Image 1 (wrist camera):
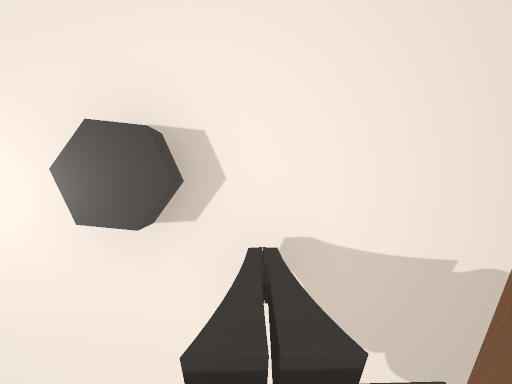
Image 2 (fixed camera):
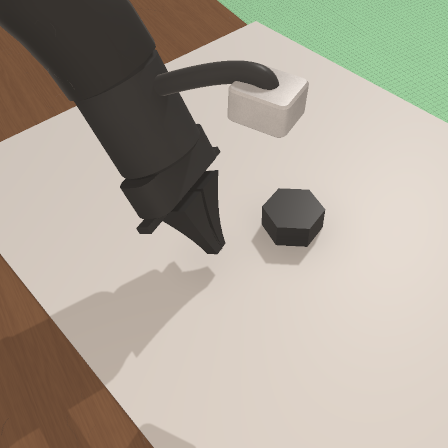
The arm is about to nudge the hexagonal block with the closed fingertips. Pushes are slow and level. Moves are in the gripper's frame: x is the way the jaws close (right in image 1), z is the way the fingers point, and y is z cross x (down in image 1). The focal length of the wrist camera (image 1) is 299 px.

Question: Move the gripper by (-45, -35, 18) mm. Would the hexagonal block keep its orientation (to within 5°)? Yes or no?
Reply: No

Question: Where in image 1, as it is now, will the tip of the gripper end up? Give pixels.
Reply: (164, 171)

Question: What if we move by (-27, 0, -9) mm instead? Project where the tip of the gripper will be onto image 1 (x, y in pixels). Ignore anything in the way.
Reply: (202, 269)

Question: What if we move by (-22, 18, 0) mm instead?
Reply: (218, 283)
